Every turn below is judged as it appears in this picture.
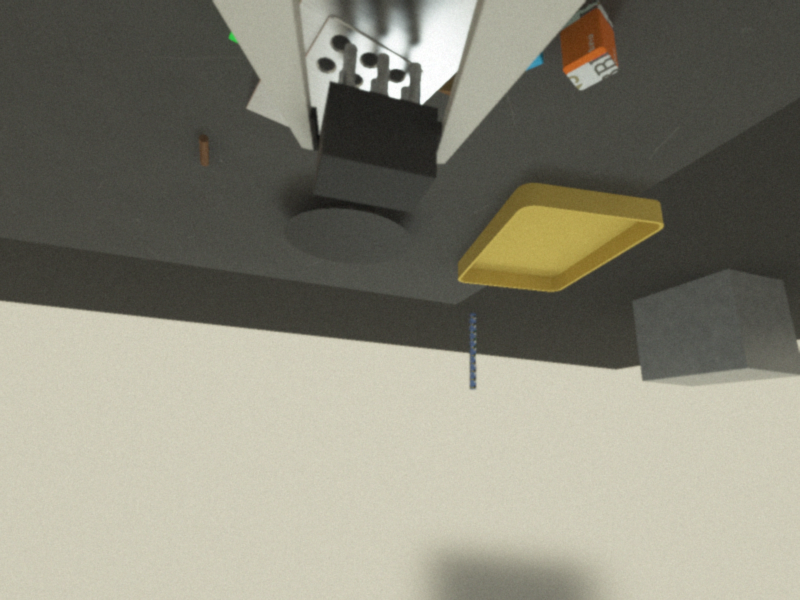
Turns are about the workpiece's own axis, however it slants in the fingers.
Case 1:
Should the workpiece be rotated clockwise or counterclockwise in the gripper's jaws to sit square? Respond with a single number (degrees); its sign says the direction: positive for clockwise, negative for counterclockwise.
-11
